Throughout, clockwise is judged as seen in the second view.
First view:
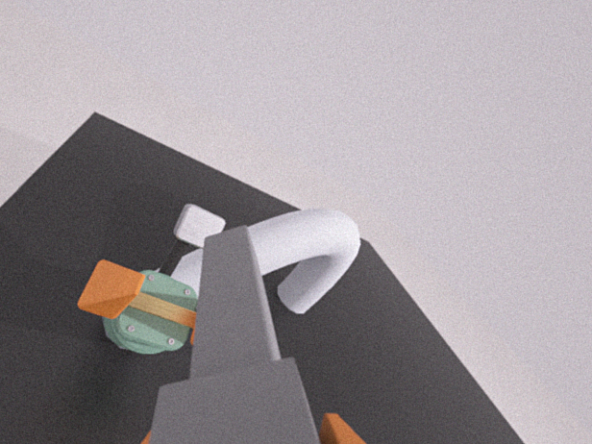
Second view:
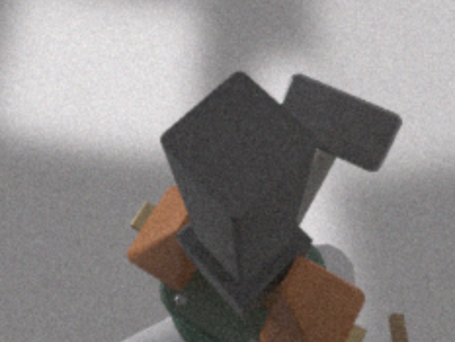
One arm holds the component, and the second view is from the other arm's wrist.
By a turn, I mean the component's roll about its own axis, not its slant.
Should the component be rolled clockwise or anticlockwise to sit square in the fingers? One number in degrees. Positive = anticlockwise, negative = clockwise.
16.5
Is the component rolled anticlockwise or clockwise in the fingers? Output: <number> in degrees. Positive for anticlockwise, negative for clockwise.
-16.5
